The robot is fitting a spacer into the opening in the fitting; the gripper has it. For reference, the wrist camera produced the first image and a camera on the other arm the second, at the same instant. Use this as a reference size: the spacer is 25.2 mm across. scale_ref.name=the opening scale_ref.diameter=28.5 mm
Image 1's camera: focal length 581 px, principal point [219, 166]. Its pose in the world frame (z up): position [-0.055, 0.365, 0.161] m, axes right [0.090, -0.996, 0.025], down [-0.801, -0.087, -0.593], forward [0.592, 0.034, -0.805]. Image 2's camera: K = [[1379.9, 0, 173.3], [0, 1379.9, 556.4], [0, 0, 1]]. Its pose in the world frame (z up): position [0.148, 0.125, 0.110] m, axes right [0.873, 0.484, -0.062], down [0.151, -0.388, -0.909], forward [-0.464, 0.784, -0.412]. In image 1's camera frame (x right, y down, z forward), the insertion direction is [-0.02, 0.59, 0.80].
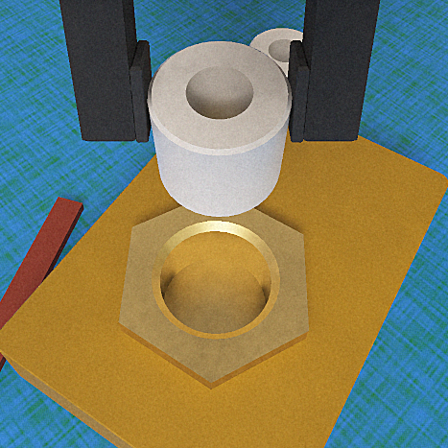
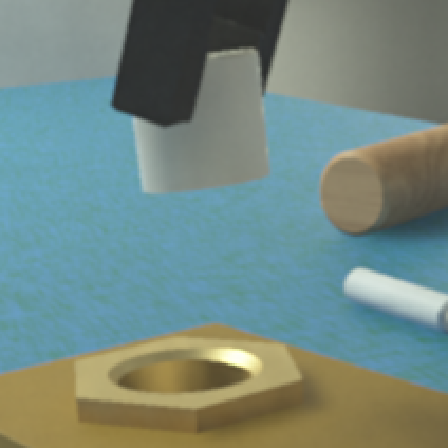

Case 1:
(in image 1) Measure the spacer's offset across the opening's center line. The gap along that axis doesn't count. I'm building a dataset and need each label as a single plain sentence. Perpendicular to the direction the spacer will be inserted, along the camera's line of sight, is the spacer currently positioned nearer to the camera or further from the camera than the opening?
It is positioned further from the camera.

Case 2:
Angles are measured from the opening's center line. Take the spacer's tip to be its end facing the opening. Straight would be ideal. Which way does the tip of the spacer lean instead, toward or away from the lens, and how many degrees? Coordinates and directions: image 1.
Away from the lens, 5°

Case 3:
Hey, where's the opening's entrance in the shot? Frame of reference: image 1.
[215, 276]

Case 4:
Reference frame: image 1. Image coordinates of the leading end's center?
[219, 162]

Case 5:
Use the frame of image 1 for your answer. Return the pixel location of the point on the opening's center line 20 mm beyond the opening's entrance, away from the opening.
[217, 237]

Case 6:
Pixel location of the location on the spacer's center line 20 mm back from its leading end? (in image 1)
[219, 102]

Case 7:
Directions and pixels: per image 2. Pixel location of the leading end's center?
[206, 181]

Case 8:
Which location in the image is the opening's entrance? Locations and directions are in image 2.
[184, 369]

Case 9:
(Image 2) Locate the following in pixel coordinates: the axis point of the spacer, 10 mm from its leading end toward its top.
[200, 128]

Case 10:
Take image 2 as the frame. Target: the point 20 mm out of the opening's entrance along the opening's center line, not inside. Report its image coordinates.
[178, 274]

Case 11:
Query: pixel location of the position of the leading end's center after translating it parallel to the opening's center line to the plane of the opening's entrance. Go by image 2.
[216, 371]

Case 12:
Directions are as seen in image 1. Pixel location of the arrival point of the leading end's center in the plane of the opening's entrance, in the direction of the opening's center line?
[216, 250]

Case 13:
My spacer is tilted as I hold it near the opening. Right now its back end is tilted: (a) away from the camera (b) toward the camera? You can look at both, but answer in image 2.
a

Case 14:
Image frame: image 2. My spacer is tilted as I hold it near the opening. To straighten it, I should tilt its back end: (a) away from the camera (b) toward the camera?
b
